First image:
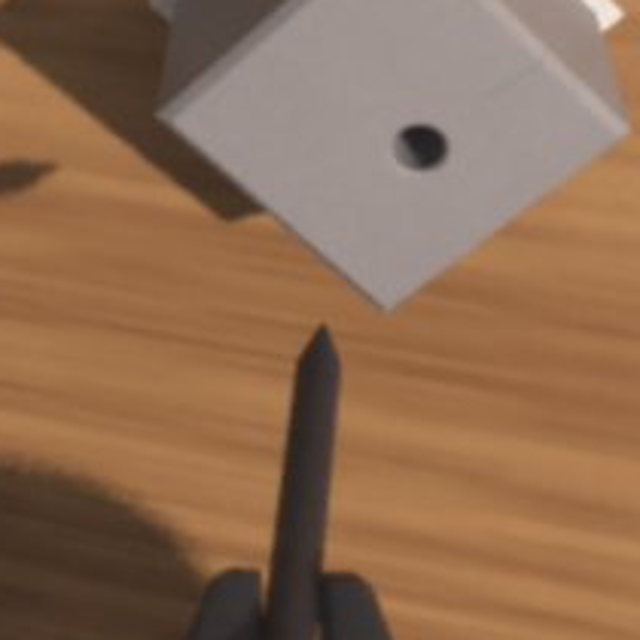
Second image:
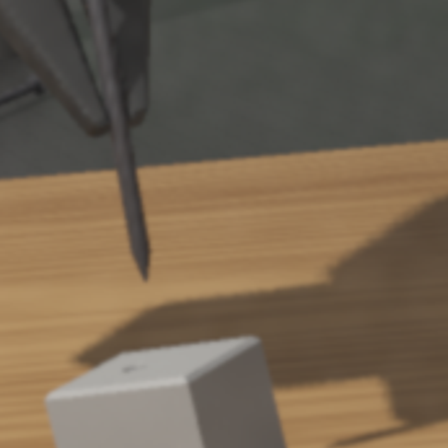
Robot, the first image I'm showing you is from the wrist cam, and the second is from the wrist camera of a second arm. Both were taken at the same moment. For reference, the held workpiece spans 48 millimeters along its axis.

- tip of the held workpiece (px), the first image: (323, 325)
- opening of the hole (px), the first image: (418, 150)
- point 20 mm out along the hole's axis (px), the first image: (435, 332)
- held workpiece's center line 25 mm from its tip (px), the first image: (291, 612)
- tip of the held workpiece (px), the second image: (146, 282)
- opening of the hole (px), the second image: (135, 367)
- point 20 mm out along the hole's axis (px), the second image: (101, 228)
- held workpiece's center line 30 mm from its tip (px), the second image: (109, 74)
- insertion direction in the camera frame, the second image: [0.26, 0.96, 0.11]
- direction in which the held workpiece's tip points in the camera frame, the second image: [0.19, 0.97, 0.11]
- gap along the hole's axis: 10 mm
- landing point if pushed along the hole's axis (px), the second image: (163, 349)
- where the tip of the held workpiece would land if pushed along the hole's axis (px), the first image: (323, 238)
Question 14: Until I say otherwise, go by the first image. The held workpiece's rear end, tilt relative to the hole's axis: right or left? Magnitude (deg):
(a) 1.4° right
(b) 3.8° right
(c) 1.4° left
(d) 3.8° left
d
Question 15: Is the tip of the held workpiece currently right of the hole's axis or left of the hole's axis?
left
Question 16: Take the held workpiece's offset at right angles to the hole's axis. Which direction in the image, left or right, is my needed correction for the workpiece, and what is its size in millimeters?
Right, 7 mm
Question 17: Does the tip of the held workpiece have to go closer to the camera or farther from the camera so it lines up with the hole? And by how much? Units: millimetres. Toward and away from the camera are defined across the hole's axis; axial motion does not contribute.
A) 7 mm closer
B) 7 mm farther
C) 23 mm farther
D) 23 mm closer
A
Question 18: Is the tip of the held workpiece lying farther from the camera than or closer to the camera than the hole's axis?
farther
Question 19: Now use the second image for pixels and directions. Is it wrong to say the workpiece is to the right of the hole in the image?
No
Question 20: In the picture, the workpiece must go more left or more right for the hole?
More left
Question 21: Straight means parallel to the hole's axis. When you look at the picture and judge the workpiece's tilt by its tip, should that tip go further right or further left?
The tip should go further right.
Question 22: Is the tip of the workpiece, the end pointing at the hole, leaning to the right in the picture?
No
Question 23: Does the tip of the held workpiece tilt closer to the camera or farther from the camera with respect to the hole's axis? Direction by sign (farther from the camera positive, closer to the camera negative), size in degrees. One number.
-0.7
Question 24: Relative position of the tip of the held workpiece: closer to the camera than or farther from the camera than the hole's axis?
farther
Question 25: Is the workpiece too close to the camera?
No.
